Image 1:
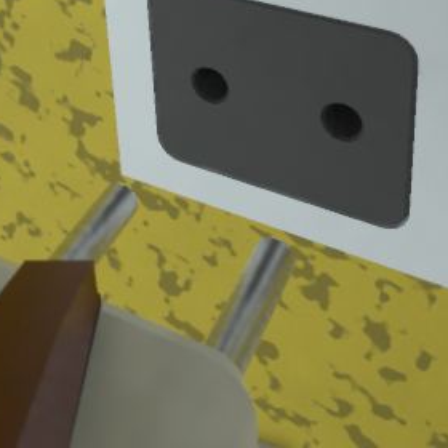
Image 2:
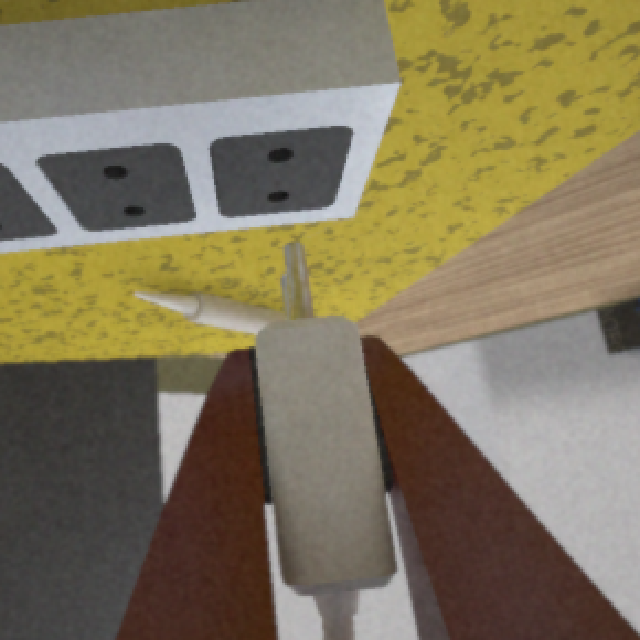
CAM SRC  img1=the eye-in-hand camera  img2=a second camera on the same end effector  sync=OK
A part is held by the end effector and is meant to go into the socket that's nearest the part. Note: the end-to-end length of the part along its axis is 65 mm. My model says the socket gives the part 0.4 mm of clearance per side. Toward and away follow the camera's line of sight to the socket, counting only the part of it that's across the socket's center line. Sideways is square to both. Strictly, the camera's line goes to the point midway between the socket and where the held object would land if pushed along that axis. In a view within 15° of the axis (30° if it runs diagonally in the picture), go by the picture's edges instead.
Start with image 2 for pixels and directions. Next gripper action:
It's lined up and straight, so guide it straight in.
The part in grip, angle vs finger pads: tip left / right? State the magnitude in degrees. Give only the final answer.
0 deg
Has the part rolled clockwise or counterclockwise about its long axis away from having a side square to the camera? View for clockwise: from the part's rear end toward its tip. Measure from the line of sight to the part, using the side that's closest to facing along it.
clockwise
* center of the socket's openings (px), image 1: (273, 103)
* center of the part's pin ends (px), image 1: (197, 222)
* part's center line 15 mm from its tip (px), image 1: (119, 344)
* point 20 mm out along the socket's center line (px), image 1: (201, 214)
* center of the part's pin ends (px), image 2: (291, 261)
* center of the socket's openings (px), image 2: (279, 177)
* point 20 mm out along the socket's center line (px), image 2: (289, 257)
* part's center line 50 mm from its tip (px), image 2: (323, 497)
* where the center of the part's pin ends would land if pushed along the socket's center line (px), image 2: (280, 177)
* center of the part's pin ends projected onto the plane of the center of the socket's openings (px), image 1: (273, 104)
